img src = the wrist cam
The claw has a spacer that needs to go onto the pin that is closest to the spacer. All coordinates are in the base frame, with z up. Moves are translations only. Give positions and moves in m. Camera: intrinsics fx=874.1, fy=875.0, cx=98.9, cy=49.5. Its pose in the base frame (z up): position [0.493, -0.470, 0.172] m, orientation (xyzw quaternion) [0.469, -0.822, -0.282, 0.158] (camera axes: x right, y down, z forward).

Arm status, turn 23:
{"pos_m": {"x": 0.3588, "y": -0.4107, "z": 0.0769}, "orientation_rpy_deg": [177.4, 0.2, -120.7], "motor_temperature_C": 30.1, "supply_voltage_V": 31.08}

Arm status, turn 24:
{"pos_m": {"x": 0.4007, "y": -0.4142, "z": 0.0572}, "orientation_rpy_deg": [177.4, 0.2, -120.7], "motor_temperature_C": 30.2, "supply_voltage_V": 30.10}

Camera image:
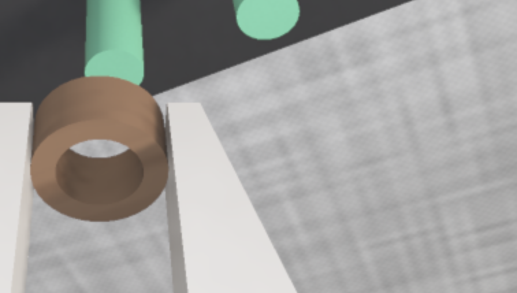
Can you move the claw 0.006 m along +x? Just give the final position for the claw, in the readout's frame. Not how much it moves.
{"x": 0.4067, "y": -0.4142, "z": 0.0572}
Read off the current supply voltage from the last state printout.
30.10 V
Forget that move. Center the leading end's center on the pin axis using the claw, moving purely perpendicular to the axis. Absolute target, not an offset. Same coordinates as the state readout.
{"x": 0.3970, "y": -0.4154, "z": 0.0572}
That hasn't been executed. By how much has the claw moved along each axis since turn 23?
{"x": 0.0419, "y": -0.0035, "z": -0.0197}
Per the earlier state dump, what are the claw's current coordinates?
{"x": 0.4007, "y": -0.4142, "z": 0.0572}
